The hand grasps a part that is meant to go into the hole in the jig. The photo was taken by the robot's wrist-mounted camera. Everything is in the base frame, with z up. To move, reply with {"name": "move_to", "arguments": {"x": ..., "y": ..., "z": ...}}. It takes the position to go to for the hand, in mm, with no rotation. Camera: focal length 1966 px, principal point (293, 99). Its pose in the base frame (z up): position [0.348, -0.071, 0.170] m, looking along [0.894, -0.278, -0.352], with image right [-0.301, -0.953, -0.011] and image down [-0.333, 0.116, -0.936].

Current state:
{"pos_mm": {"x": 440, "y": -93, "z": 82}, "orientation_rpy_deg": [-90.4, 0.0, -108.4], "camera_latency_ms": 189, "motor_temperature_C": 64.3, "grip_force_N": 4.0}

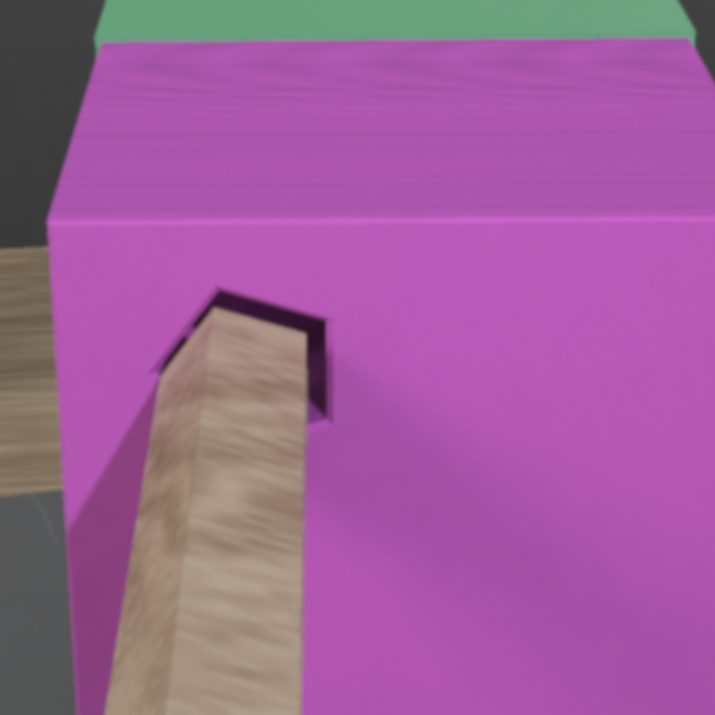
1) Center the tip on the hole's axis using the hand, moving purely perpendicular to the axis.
{"name": "move_to", "arguments": {"x": 440, "y": -94, "z": 82}}
